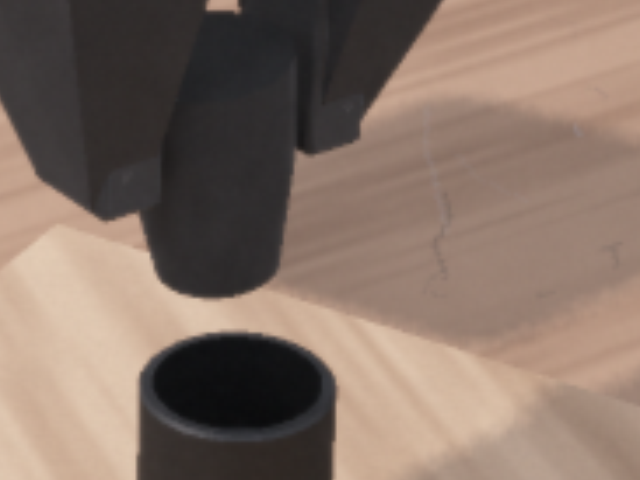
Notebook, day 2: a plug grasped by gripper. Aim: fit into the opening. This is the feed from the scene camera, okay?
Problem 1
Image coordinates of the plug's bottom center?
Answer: (217, 263)

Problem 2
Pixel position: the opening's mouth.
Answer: (237, 382)

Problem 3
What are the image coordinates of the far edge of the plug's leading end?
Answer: (217, 228)

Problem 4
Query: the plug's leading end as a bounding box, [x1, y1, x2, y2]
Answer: [154, 228, 279, 299]

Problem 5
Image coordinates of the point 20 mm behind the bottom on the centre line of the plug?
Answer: (204, 79)

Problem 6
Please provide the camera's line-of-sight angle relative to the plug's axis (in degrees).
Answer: 55.9 deg

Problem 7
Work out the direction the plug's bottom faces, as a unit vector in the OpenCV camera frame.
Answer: [0.12, 0.82, 0.56]

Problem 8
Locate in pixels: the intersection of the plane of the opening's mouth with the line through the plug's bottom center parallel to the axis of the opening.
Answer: (215, 343)

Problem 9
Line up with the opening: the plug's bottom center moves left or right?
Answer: Right

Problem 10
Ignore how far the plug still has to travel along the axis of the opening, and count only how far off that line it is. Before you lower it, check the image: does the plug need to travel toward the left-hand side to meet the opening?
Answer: No

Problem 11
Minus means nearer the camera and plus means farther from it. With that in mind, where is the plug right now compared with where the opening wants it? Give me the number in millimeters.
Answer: +6.6 mm

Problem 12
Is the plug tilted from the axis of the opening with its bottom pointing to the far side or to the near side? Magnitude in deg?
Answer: Far side, 3.1 deg

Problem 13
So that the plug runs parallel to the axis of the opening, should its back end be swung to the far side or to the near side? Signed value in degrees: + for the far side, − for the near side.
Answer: 3.1

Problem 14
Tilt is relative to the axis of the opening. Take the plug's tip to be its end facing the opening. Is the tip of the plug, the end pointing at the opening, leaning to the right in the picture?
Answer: Yes

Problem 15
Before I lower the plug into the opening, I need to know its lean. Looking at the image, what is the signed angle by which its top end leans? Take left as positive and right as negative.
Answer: 4.0°
